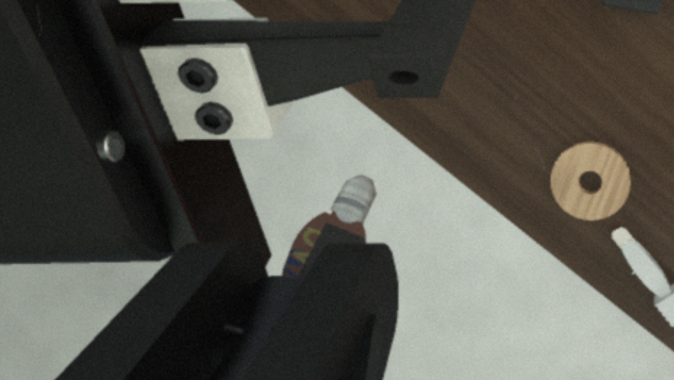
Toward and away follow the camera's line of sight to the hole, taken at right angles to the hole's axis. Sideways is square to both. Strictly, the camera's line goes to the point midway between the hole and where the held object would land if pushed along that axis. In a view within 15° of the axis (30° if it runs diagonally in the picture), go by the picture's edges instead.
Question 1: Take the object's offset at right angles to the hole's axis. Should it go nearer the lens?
Yes

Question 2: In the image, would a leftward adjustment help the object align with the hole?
Yes

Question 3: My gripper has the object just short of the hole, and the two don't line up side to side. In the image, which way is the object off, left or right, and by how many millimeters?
Right, 1.1 mm

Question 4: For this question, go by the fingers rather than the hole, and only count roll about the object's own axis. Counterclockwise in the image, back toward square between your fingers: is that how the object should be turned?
Yes

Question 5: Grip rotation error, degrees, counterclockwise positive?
-29°

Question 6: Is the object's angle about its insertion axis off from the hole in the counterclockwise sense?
No.

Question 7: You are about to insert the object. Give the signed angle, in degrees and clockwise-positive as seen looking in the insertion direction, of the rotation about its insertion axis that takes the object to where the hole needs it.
-29°
